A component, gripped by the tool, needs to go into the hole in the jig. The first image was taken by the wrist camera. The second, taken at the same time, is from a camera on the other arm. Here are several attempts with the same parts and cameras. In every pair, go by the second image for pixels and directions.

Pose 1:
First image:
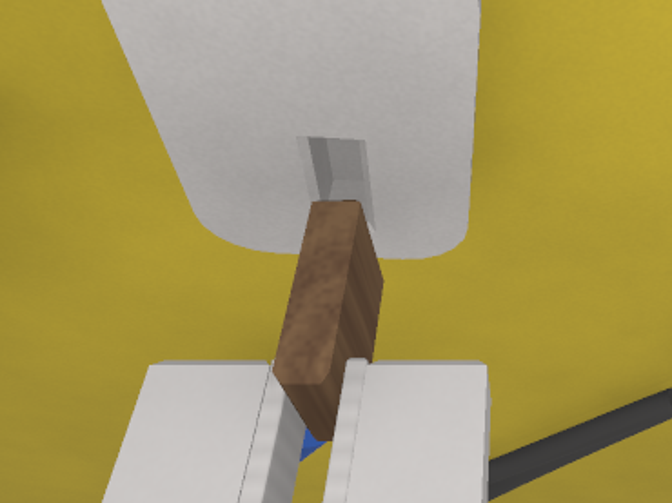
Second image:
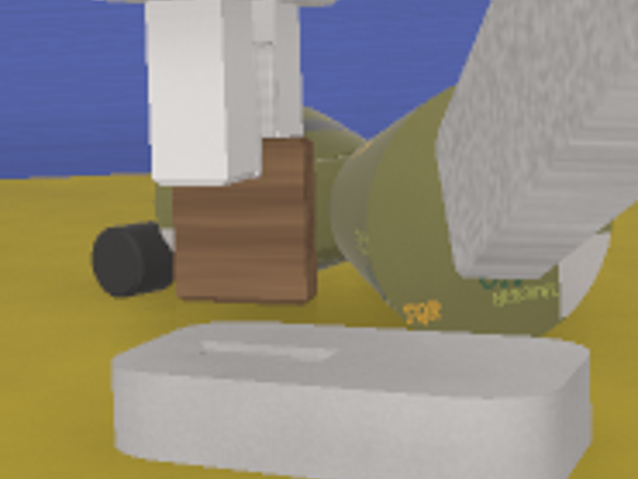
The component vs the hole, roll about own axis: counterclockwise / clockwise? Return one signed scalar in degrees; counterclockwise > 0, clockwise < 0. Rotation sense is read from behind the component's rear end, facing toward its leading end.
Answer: 6
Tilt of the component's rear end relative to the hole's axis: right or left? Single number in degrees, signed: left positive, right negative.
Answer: -1
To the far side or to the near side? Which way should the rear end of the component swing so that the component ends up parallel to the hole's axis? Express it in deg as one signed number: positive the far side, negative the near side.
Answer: 0
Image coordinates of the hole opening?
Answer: x=257, y=351
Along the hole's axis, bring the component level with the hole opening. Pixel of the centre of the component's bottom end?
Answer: x=248, y=355
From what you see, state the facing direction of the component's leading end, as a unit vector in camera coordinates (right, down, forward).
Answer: [0.04, 1.00, 0.08]

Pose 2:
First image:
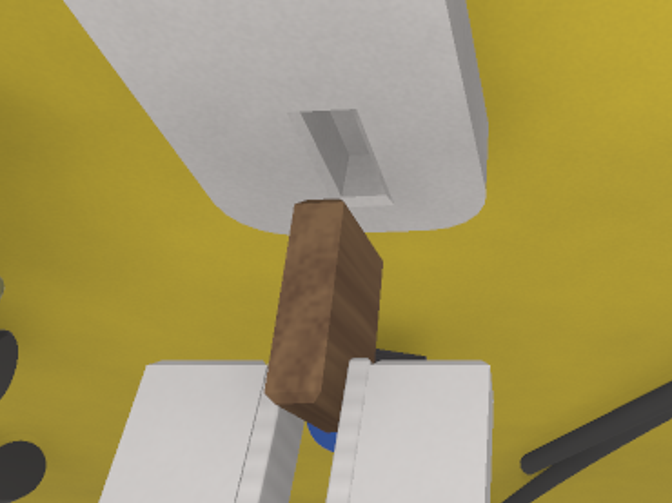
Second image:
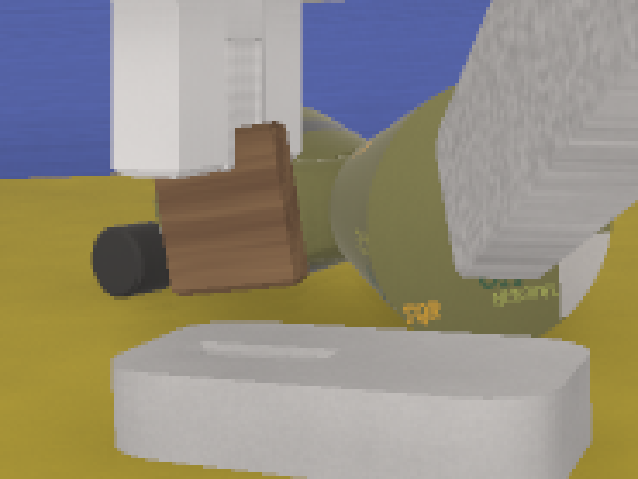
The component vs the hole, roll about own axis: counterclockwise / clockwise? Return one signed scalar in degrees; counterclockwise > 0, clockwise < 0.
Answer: 0
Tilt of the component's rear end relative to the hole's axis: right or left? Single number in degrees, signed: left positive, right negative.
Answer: 7
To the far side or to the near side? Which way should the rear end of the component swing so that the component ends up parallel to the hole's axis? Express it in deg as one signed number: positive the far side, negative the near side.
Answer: -2
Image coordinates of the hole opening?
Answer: x=257, y=351
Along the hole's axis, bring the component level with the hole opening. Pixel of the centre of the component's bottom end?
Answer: x=243, y=351
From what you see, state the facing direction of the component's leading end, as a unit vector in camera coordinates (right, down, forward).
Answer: [0.16, 0.99, 0.02]

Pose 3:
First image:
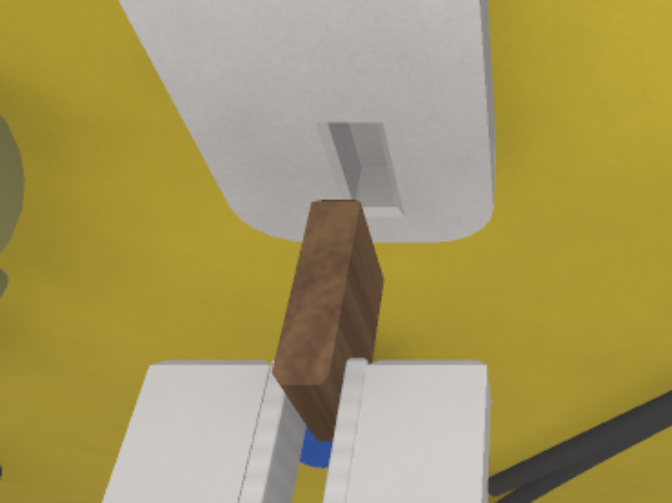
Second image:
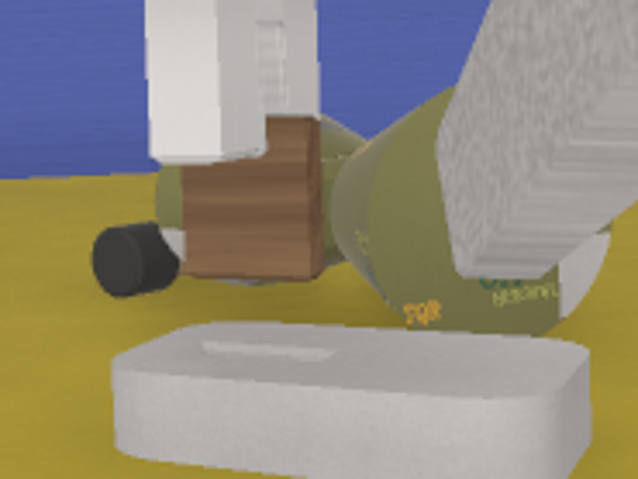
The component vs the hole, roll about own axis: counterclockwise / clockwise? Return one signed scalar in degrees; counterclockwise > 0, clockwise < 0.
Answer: 0
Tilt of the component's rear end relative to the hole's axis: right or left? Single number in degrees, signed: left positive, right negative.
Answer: 0
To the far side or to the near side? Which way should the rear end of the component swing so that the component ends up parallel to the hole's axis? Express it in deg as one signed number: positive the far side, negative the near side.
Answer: 0
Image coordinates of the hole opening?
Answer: x=257, y=351
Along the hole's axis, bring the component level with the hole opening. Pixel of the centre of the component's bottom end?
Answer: x=257, y=351
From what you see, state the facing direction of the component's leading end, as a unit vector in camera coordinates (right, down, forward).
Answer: [0.05, 1.00, 0.07]

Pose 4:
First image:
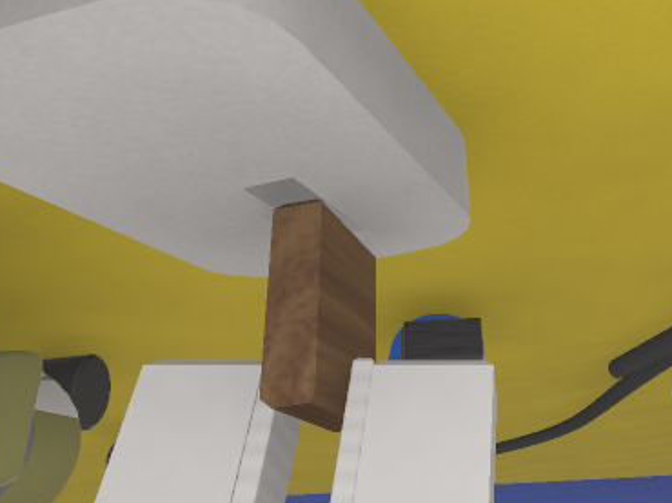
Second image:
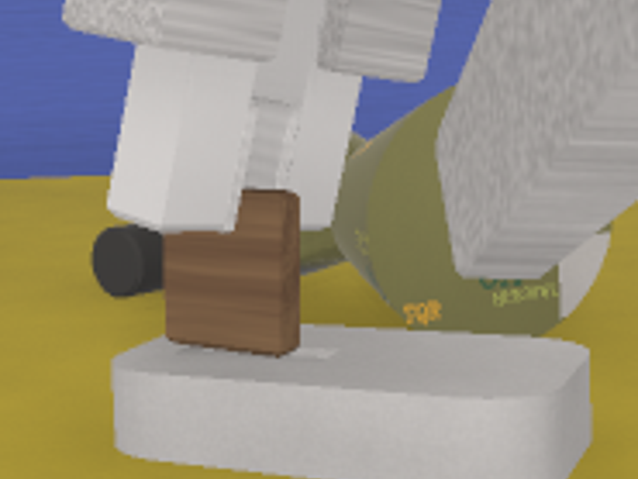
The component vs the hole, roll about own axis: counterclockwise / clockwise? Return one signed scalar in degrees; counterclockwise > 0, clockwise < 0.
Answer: -7
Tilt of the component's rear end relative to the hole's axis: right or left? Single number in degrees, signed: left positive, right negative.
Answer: -2
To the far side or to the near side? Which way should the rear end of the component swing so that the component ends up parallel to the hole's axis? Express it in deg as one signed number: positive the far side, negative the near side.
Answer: 2
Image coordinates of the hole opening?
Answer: x=257, y=351
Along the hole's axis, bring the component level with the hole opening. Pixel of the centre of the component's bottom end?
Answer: x=231, y=351
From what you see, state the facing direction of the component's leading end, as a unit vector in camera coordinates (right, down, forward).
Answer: [0.02, 0.99, 0.11]

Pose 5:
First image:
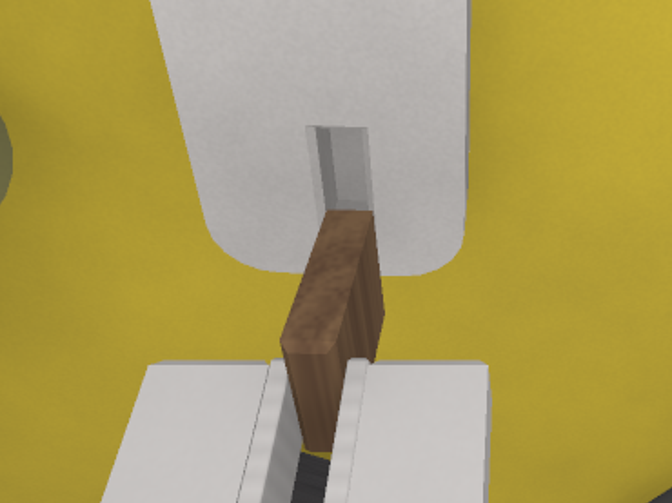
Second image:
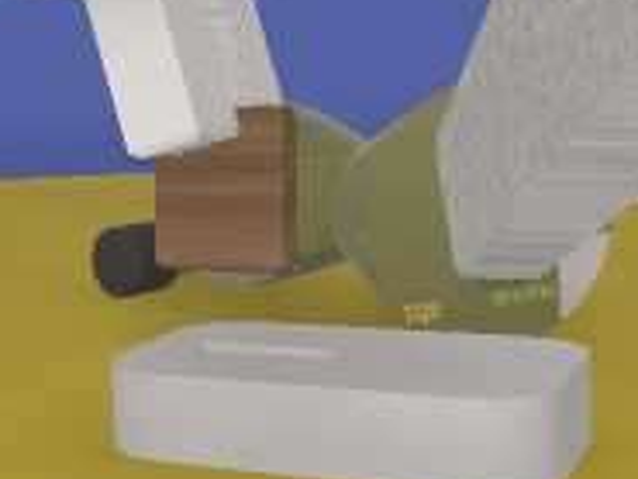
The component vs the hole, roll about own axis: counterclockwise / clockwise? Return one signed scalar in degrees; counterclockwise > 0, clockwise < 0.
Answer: 2
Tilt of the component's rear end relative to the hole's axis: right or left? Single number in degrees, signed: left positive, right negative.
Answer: -2
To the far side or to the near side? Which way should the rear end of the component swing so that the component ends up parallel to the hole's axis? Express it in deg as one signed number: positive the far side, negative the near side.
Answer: -1
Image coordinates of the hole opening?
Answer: x=257, y=351
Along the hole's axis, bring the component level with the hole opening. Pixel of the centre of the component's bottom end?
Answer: x=229, y=356
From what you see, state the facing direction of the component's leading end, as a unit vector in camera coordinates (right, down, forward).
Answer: [0.02, 1.00, 0.07]
